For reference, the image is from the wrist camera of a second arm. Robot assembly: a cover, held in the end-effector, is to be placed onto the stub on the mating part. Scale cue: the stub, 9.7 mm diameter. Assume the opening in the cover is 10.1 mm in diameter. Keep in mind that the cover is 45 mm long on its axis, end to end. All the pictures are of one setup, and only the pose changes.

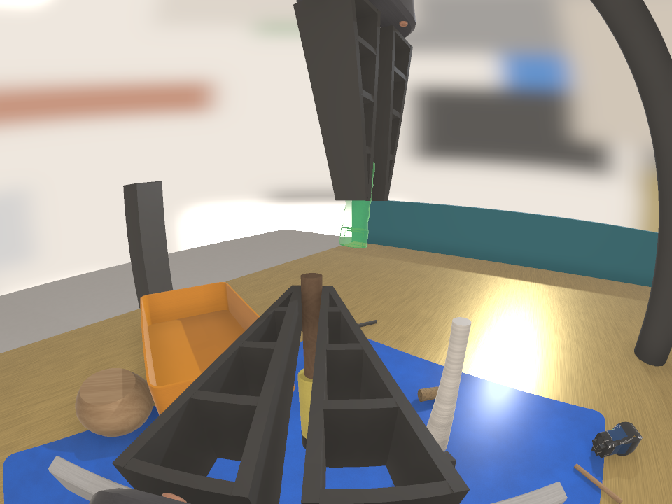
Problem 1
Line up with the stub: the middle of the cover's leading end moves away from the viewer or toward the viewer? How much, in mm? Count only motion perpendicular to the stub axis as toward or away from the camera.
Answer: 28 mm toward
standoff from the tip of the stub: 9 mm

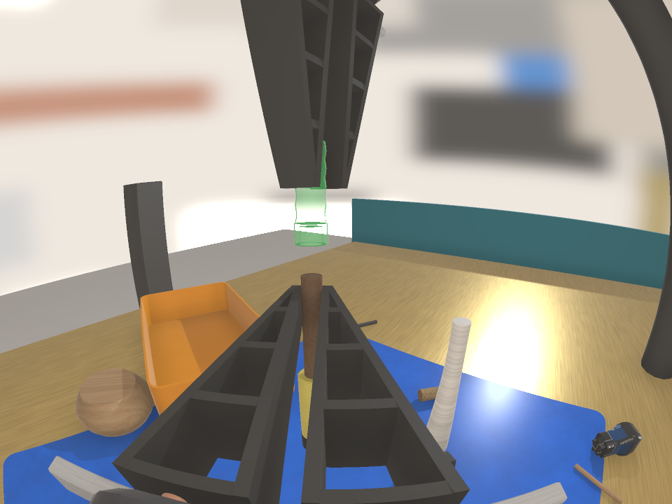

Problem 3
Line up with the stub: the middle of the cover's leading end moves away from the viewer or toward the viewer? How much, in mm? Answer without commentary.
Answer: 0 mm
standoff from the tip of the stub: 14 mm

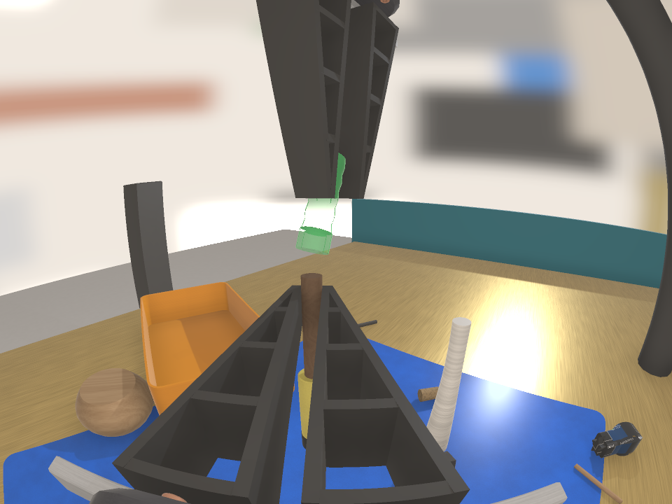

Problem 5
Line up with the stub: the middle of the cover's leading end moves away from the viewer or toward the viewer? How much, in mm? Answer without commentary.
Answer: 1 mm away
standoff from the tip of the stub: 11 mm

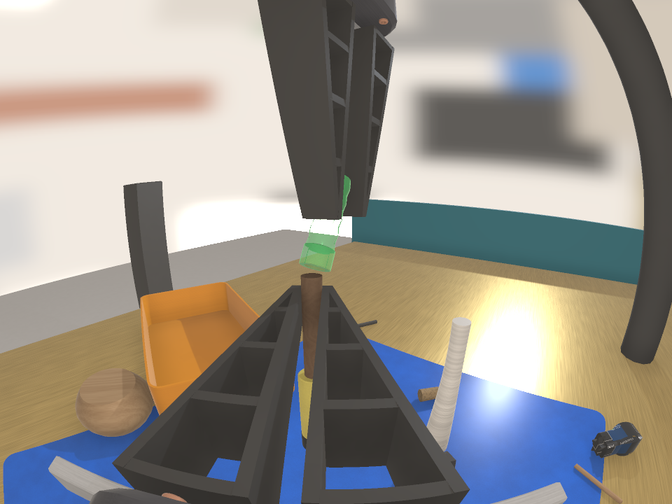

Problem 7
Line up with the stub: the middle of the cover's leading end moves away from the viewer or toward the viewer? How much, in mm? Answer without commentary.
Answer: 2 mm toward
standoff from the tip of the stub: 3 mm

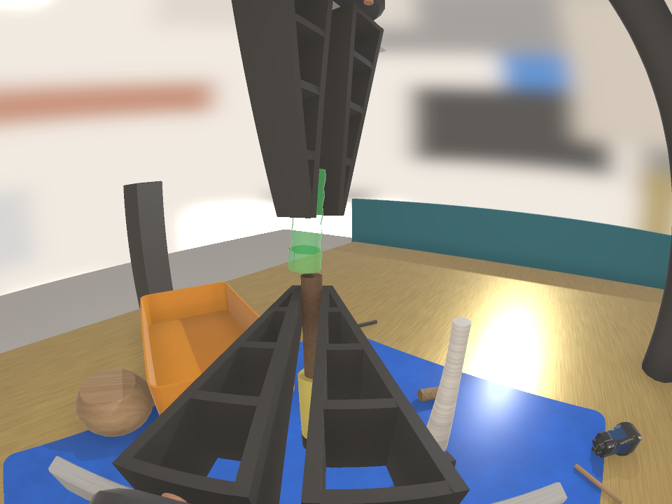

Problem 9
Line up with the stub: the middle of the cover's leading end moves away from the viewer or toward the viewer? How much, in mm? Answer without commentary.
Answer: 2 mm toward
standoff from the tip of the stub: 3 mm

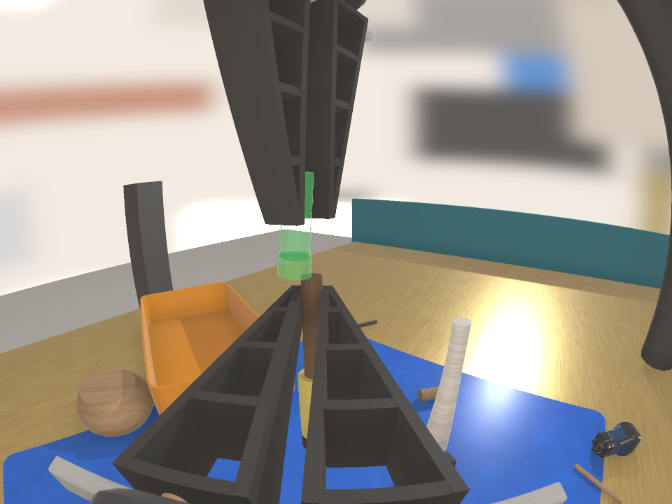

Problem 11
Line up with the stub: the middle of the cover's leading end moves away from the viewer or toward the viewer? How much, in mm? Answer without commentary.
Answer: 3 mm away
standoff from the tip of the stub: 1 mm

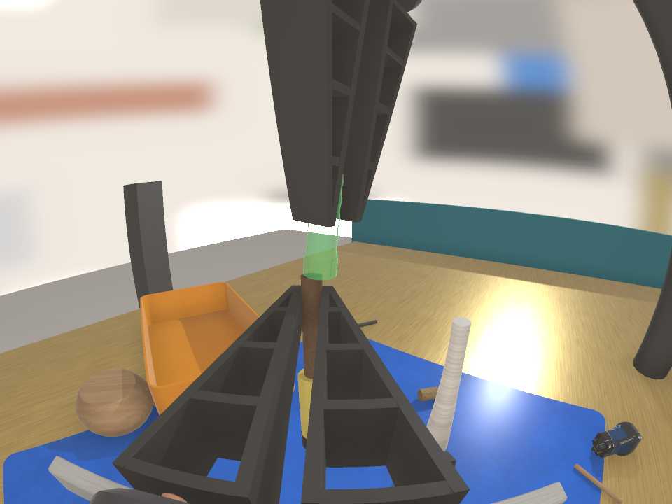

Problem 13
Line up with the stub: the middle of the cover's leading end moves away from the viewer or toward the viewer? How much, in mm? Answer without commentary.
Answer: 3 mm away
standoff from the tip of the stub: 1 mm
